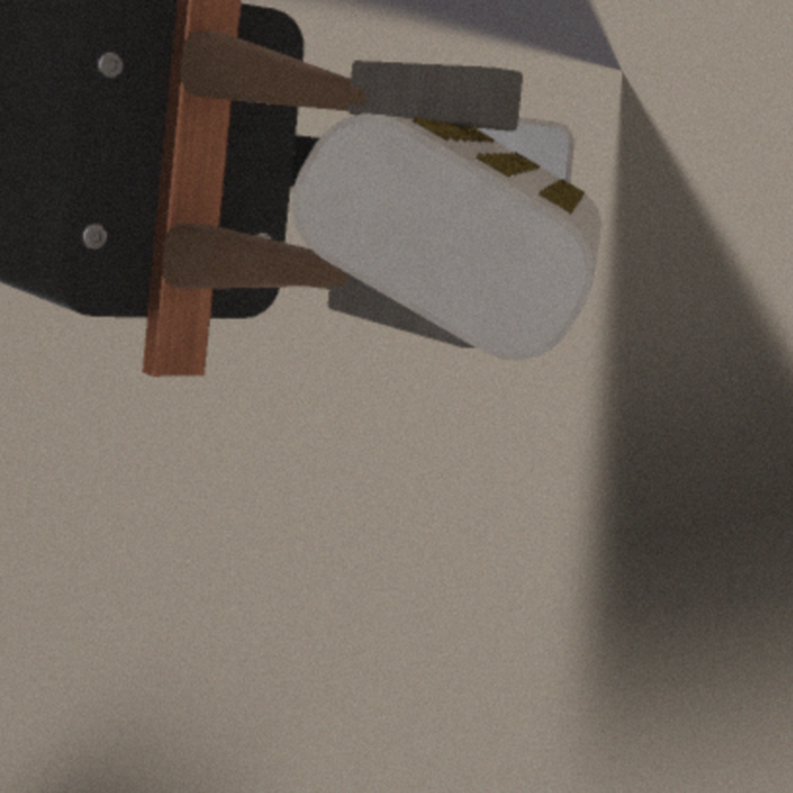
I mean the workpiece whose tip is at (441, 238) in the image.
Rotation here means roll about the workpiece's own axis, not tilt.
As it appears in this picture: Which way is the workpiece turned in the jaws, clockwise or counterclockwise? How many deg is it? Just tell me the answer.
Clockwise, 24 deg
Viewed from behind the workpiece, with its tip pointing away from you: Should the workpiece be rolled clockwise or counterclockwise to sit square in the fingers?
Clockwise
